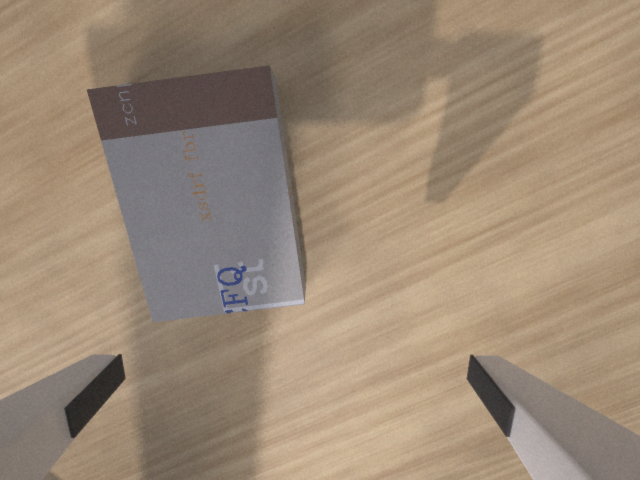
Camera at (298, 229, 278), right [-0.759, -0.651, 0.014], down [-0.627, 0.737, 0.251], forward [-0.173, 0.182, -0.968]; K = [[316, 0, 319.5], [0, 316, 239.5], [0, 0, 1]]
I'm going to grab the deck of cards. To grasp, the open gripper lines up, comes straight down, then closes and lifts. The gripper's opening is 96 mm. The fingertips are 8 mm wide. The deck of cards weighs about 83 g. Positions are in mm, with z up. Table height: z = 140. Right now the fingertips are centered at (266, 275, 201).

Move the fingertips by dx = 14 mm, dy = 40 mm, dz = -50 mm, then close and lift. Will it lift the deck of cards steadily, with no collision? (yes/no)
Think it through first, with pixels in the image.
Open fingertips: (113, 338) and (329, 338)
Their height above the table: 11 mm
Way in: clear.
Between the pads: nothing. They close 8 mm to the side of it.
Answer: no

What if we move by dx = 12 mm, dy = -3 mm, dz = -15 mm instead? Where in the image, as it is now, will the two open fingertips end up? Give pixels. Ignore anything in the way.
(124, 309) and (427, 310)

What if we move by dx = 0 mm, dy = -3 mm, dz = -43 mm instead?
(189, 294) and (424, 295)

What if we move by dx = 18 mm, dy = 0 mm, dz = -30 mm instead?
(129, 284) and (395, 286)

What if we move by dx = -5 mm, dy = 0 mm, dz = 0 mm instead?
(139, 375) and (479, 376)

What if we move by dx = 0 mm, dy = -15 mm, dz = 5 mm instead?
(144, 339) and (520, 340)
